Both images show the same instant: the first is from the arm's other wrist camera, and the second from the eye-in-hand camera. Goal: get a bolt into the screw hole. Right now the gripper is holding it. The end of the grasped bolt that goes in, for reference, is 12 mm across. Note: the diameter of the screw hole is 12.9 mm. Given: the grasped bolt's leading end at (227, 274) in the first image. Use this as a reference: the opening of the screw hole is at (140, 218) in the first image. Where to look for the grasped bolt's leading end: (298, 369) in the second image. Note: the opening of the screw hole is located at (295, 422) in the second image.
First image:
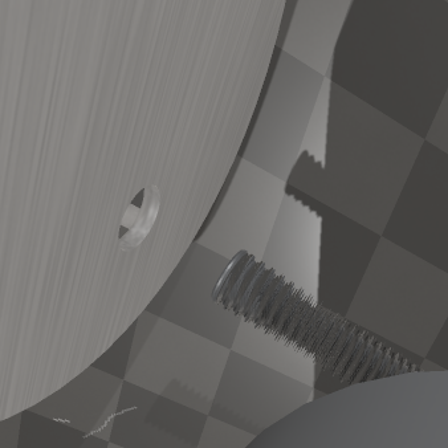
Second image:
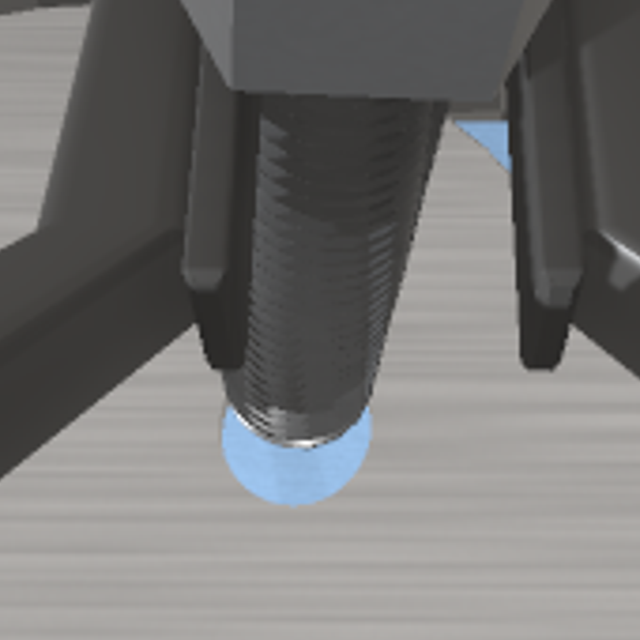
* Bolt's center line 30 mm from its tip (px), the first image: (365, 363)
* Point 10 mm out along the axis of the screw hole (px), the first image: (196, 249)
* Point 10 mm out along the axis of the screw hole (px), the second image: (290, 384)
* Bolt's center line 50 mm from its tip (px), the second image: (345, 39)
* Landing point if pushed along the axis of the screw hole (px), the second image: (306, 434)
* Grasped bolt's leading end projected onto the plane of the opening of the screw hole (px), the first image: (136, 224)
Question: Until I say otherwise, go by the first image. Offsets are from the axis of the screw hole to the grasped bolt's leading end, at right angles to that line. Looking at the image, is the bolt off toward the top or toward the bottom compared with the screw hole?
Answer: It's off toward the bottom of the image.
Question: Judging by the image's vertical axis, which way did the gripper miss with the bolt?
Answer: Down
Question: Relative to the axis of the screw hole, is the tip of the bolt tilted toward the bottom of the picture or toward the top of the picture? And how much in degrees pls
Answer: Up, 4.5°
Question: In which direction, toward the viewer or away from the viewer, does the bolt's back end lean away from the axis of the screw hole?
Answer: Away
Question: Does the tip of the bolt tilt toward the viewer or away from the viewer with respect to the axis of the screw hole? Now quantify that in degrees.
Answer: Toward, 2.6°
